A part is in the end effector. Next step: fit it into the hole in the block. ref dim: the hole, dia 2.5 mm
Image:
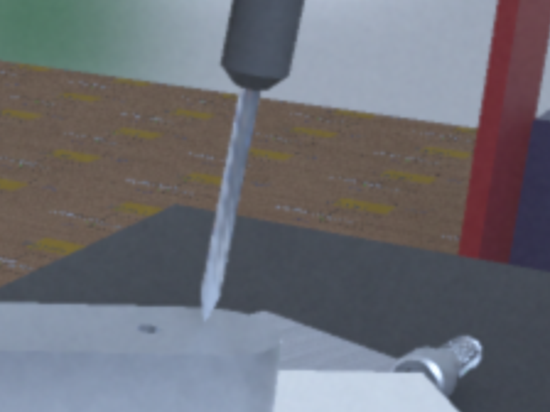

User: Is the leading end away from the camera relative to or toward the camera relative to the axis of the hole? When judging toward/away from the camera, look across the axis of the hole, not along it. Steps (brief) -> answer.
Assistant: Leading end at (205, 320), hole at (148, 329)
Gap along the axis ≈ 0.2 mm
Pushed straight in, it lands at (204, 321)
Its miss has a component of 12.2 px away from the camera
Scale that way ≈ 3.08 px/mm
Offset = 12.2 / 3.08 = 4.0 mm
=> away

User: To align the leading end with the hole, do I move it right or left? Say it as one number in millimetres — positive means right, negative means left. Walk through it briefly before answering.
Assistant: Leading end at (205, 320), hole at (148, 329)
Gap along the axis ≈ 0.2 mm
Pushed straight in, it lands at (204, 321)
Its miss has a component of 55.6 px right
Scale that way ≈ 9.61 px/mm
Offset = 55.6 / 9.61 = 5.8 mm
=> -5.8

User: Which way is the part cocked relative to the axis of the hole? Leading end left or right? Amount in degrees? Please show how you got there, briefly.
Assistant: Leading end at (205, 320)
30 mm back along its center line: (260, 38)
If it were straight, that would be at (232, 34)
The difference has a component of 28.1 px right
At about 10.22 px/mm, that's 28.1 / 10.22 = 2.7 mm
Its top leans asin(2.7 / 30) = 5° that way, so its leading end points left
=> left, 5 deg
